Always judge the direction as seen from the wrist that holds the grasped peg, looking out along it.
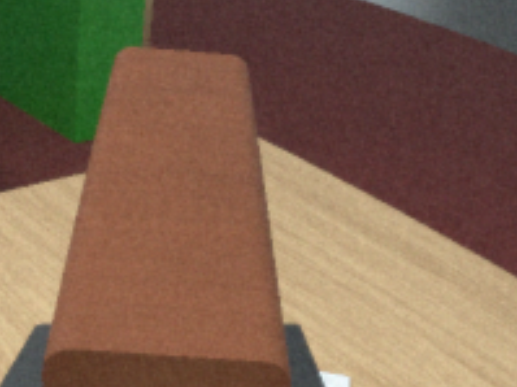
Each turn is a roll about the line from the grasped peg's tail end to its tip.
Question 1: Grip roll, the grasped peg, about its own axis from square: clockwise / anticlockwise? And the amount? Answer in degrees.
6 degrees clockwise
